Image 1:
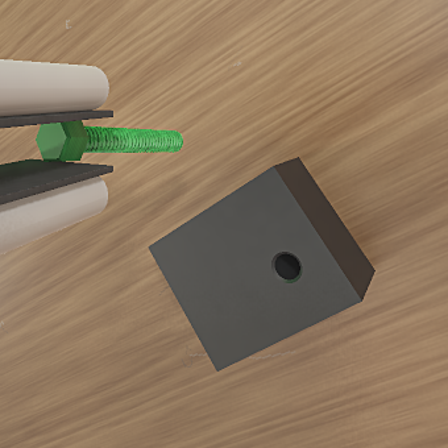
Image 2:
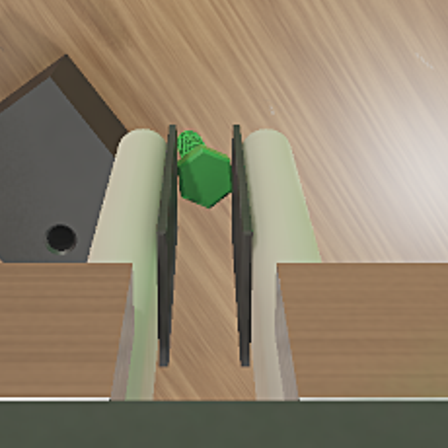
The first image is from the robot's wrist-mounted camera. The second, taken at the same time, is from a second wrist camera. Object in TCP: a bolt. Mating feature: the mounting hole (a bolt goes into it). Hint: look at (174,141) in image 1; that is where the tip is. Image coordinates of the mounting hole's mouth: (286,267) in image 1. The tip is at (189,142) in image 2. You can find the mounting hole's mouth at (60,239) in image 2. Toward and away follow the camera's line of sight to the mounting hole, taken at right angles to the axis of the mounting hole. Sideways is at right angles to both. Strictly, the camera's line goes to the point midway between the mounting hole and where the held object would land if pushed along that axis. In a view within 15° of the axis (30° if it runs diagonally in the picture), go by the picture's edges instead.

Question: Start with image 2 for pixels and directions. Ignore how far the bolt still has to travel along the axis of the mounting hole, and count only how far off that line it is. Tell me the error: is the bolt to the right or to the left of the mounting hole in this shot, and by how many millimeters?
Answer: To the right, 21.1 millimeters

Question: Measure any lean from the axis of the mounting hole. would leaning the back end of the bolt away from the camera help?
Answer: yes

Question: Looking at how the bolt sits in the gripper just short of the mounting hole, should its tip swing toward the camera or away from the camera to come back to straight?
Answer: Its tip should swing 10° toward the camera.

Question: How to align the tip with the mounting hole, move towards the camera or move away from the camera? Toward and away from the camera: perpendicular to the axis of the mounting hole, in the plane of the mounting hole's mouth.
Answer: away

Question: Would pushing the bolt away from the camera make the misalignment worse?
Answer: No

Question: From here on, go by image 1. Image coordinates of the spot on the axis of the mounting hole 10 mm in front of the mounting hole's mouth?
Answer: (273,280)

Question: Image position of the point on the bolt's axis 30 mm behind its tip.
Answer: (77,139)

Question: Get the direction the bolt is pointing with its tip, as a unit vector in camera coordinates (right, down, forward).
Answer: [0.62, 0.07, 0.79]

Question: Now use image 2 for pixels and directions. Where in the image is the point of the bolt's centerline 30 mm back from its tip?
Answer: (202,171)

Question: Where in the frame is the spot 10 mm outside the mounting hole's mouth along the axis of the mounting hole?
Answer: (52,261)

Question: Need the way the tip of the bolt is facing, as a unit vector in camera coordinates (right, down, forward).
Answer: [-0.09, -0.04, 1.00]

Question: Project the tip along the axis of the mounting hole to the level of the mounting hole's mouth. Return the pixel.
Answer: (188,129)

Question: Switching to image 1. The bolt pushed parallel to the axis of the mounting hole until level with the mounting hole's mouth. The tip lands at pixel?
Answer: (191,139)

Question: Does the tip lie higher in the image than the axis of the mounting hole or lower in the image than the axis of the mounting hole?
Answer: higher

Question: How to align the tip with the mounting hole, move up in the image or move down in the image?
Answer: down
